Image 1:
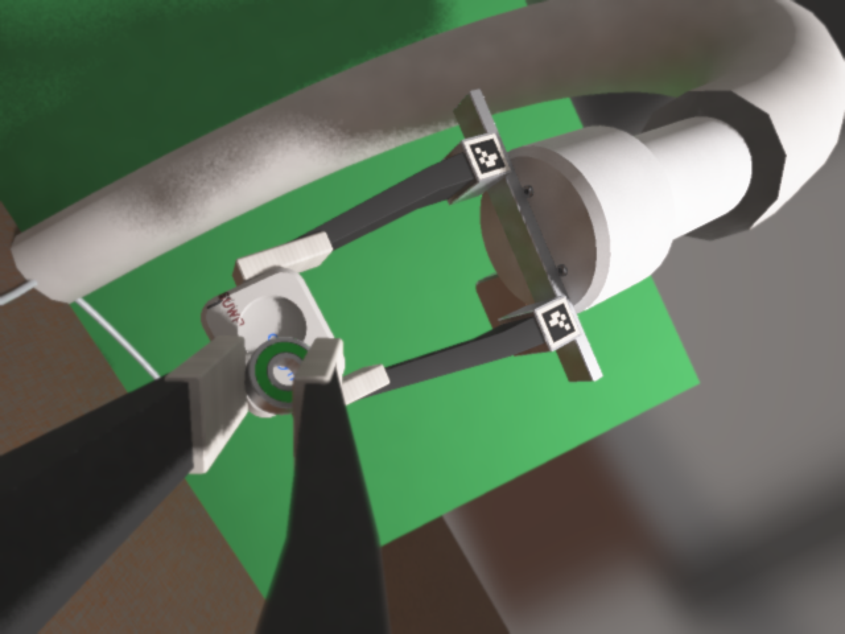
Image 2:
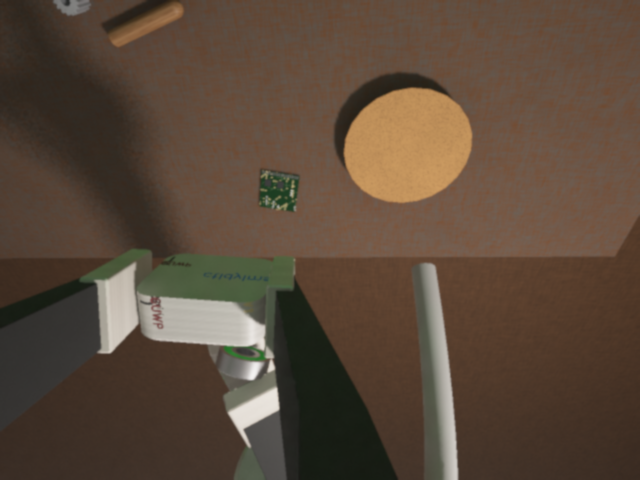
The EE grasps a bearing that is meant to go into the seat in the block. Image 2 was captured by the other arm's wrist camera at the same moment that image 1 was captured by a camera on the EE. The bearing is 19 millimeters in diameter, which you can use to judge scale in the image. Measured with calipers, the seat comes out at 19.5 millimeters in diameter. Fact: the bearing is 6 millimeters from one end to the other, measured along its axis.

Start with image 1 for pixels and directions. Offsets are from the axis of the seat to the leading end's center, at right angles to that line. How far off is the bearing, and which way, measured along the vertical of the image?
14.3 mm toward the bottom
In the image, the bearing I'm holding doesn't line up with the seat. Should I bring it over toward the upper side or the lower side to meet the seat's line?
upper
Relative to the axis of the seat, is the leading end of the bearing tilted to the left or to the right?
Left
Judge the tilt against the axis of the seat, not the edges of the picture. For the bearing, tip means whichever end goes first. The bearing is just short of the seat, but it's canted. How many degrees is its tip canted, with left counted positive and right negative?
+14°
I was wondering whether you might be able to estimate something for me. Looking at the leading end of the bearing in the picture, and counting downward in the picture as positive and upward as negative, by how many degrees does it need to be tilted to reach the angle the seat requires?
-20°
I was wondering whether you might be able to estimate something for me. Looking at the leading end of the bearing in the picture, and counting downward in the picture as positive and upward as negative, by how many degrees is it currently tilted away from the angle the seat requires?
+20°
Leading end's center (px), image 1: (280, 379)
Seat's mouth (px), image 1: (272, 328)
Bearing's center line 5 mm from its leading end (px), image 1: (286, 372)
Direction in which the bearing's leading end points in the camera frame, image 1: [-0.48, 0.43, 0.76]
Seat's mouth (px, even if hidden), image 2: (201, 318)
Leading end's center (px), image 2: (245, 352)
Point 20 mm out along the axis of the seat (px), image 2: (204, 367)
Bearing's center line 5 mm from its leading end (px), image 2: (242, 365)
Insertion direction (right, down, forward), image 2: [0.05, -0.94, -0.34]
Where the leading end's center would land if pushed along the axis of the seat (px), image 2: (245, 313)
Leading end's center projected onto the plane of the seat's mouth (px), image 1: (279, 377)
